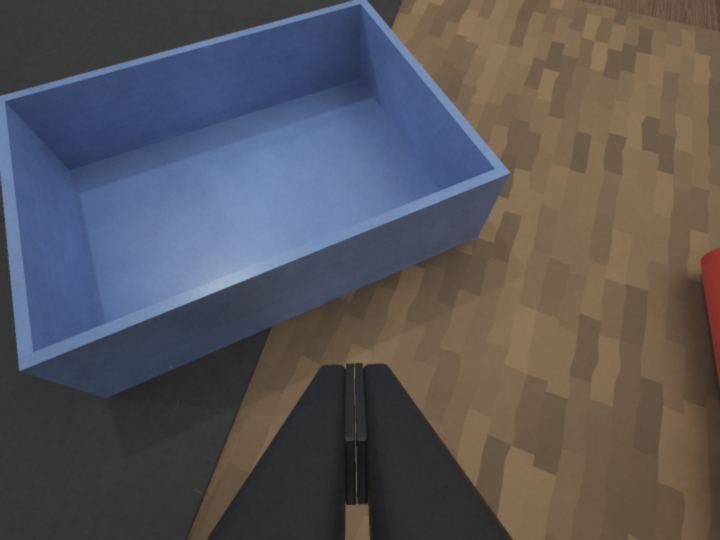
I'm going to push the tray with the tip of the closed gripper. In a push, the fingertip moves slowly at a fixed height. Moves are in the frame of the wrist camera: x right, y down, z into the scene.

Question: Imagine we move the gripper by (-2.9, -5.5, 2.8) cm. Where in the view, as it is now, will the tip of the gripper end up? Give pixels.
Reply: (276, 212)

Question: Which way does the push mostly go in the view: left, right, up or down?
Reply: up

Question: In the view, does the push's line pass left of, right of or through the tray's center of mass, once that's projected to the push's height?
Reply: Through it

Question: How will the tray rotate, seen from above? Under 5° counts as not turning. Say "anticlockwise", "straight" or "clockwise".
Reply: straight

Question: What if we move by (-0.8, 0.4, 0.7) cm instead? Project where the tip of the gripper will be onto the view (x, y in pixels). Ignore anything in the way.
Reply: (329, 395)

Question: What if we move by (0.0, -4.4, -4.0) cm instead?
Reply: (352, 222)

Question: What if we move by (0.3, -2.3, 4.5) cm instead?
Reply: (364, 299)

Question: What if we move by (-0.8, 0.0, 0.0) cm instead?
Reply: (325, 389)

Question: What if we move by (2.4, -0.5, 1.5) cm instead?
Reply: (429, 361)

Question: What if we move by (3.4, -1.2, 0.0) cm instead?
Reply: (471, 347)
